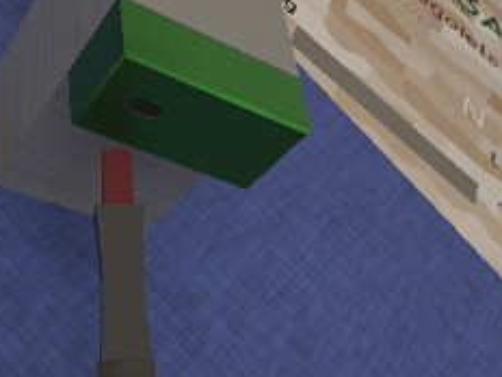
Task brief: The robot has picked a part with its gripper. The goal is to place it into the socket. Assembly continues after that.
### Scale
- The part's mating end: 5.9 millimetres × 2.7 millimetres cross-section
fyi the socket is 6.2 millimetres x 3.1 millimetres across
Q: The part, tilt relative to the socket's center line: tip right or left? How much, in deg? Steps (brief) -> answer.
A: Tip at (115,152)
30 mm back along its center line: (122,305)
If it were straight, that would be at (126,285)
The difference has a component of 5.9 px left
At about 5.82 px/mm, that's 5.9 / 5.82 = 1.0 mm
Its back end leans asin(1.0 / 30) = 2° that way, so its tip points right
Answer: 2 degrees right

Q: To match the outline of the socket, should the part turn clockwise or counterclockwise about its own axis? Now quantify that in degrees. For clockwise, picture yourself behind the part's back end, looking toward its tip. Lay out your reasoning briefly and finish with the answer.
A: Across its tip, its midline runs from (100,152) to (131,152)
Matched to the socket, that would run from (102,149) to (128,155)
So it's rolled about 26° counterclockwise
Answer: 26 degrees clockwise

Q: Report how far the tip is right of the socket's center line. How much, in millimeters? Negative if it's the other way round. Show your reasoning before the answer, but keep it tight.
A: Tip at (115,152), socket at (144,109)
Gap along the axis ≈ 0.8 mm
Pushed straight in, it lands at (115,149)
Its miss has a component of 32.2 px left
Scale that way ≈ 5.56 px/mm
Offset = 32.2 / 5.56 = 5.8 mm
Answer: -5.8

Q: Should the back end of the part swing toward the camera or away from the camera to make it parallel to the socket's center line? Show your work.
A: If it were straight, the part would be seen about 47° from end-on
It's seen about 61° from end-on
Its back end leans 61 - 47 = 14° away from the camera, so its tip points toward the camera
Answer: Toward

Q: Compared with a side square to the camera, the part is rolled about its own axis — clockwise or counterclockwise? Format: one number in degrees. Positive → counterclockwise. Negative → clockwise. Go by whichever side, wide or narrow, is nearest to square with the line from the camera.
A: -8

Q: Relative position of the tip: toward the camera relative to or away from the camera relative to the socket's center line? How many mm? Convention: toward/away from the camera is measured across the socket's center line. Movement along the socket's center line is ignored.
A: 9.0 mm away

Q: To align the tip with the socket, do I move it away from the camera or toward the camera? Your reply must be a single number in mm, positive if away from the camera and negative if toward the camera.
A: -9.0

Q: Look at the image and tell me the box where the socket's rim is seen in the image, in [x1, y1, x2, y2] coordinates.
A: [127, 99, 160, 118]
